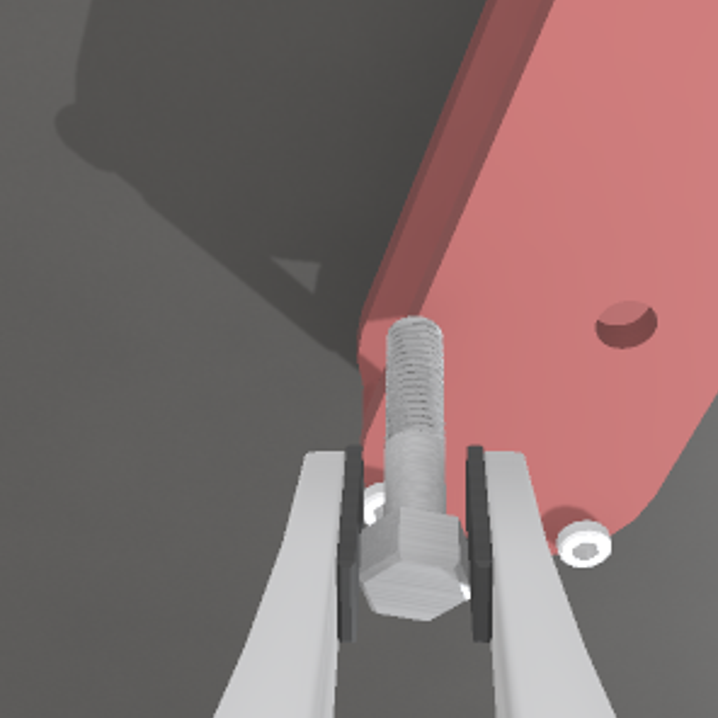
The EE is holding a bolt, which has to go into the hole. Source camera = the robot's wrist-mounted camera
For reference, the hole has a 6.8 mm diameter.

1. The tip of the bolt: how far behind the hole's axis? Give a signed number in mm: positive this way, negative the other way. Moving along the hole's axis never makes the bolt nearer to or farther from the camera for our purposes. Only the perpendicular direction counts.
-5.6
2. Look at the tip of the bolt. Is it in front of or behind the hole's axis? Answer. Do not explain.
in front
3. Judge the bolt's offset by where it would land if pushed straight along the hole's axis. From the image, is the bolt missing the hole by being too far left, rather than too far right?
Yes
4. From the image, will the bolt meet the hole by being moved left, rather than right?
No
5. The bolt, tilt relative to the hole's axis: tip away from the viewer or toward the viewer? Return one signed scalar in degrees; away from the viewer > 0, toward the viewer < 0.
-4
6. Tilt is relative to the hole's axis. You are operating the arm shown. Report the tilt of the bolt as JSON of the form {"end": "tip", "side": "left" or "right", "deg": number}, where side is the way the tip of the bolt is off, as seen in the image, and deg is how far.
{"end": "tip", "side": "right", "deg": 4}
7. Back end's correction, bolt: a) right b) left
a
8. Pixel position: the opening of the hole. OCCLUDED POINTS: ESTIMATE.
(626, 325)
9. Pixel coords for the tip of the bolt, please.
(414, 334)
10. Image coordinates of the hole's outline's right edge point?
(657, 319)
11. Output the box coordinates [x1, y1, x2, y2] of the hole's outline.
[595, 300, 657, 348]
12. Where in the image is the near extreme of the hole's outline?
(623, 301)
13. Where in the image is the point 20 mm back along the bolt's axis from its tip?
(414, 487)
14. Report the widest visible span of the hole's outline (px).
63
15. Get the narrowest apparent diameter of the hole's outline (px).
47
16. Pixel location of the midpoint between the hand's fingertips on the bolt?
(414, 481)
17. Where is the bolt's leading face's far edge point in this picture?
(419, 353)
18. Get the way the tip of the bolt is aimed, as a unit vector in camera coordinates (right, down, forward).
[0.00, -0.63, 0.78]
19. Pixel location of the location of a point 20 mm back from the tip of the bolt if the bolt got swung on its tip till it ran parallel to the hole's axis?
(426, 474)
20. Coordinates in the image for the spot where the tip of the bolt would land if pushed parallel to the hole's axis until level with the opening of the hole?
(413, 321)
